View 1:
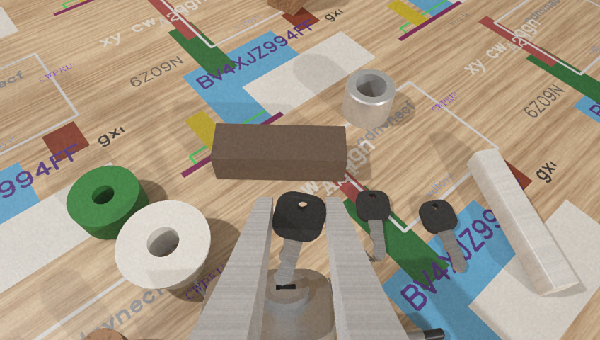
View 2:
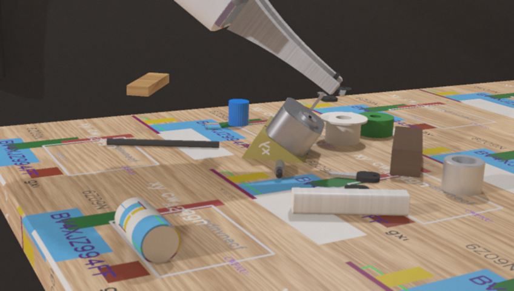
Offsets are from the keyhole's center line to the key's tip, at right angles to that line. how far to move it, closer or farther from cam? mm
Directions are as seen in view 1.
farther, 3 mm
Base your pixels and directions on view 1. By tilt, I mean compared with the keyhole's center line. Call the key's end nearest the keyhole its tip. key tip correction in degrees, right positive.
14
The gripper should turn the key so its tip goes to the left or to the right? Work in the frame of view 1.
So the tip goes to the right.
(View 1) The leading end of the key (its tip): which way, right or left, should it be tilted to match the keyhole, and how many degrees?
Right, 14°
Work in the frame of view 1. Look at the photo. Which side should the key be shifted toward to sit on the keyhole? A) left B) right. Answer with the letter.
B
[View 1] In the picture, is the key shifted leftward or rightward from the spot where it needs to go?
It's shifted leftward.
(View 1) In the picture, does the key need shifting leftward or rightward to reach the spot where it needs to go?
It needs shifting rightward.
